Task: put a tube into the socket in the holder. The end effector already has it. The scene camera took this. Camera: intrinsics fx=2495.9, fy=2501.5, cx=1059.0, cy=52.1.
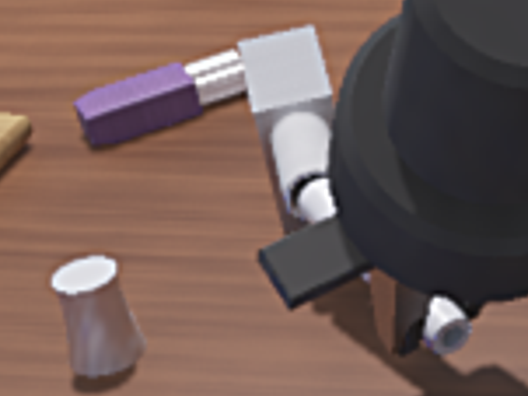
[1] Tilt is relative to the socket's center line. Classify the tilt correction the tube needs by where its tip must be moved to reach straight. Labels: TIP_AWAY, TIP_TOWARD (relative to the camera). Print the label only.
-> TIP_AWAY
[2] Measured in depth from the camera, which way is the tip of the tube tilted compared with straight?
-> Toward the camera
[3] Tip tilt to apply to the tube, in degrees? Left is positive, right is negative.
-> -20.4°
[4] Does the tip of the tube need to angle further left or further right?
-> Further right
